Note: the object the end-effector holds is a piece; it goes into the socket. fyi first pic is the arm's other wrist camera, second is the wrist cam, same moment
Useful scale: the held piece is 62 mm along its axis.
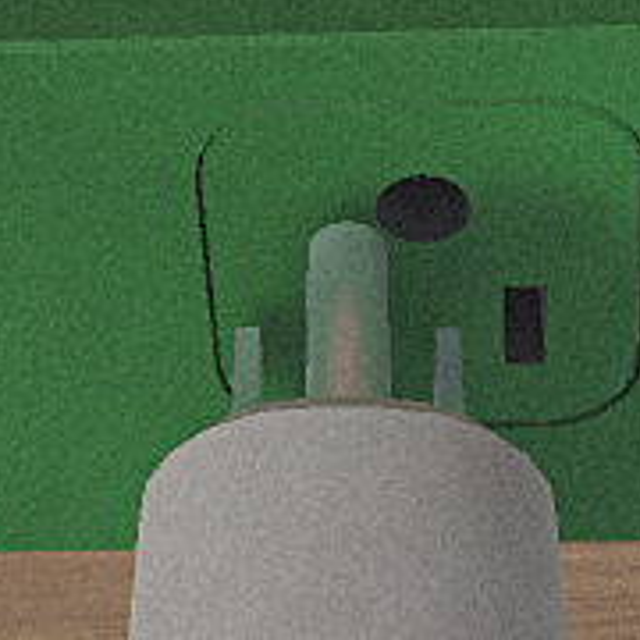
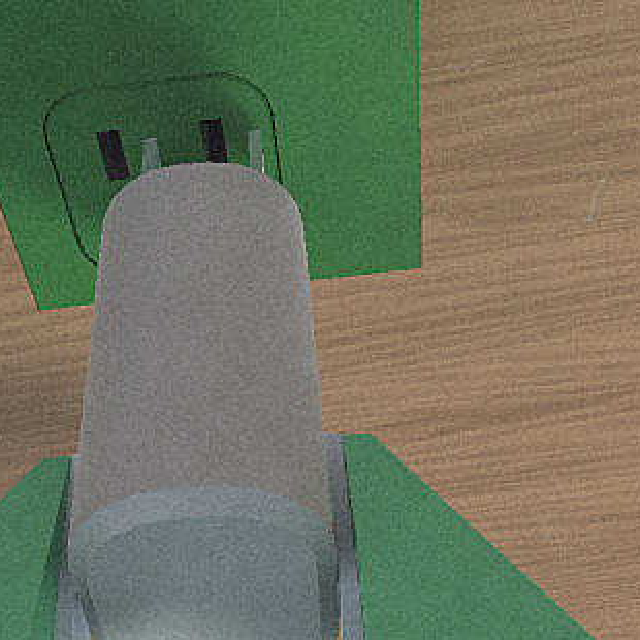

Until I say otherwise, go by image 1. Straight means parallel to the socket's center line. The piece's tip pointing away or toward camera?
toward
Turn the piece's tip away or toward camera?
away
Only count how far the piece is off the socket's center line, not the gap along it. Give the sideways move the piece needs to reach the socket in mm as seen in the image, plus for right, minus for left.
+5.0 mm
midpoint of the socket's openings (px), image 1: x=425, y=273
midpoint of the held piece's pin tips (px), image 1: x=347, y=302
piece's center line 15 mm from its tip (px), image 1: x=348, y=543
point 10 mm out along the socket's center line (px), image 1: x=431, y=419
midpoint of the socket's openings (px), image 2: x=170, y=182
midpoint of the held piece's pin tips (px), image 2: x=209, y=187
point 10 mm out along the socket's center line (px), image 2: x=169, y=233
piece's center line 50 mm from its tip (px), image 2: x=209, y=504
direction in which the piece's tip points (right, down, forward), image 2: [-0.05, -0.69, 0.72]
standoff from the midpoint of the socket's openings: 2.0 mm
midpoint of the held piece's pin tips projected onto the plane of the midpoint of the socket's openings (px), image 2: x=209, y=177
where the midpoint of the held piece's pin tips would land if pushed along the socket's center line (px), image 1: x=347, y=275
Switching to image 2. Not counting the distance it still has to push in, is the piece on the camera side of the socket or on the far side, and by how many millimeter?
On the camera side, 0.8 mm.
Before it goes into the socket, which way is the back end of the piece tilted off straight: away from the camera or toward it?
The back end is tilted 2° toward the camera.
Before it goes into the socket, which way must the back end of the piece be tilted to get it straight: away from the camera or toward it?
The back end must be tilted 2° away from the camera.
